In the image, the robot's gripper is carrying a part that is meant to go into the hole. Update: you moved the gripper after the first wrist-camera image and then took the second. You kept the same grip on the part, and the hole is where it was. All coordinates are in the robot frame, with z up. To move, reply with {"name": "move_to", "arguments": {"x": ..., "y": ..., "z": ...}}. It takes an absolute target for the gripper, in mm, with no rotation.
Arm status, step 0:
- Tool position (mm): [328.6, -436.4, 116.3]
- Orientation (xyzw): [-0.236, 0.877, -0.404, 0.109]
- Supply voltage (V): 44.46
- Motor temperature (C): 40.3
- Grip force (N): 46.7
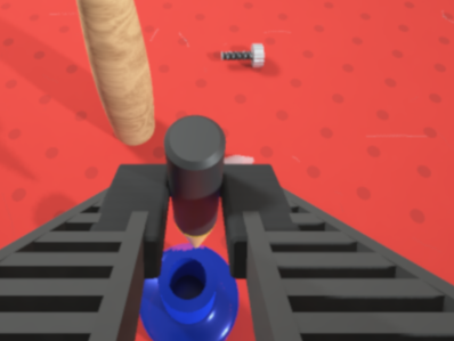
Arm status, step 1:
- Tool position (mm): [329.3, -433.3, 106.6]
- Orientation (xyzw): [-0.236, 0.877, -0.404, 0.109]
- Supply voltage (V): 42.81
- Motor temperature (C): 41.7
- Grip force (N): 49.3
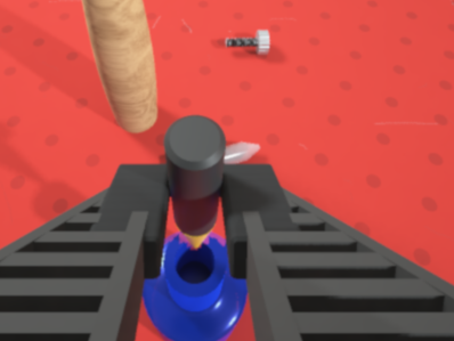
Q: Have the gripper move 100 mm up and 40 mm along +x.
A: {"name": "move_to", "arguments": {"x": 369.3, "y": -433.3, "z": 206.6}}

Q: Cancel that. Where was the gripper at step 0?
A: [328.6, -436.4, 116.3]
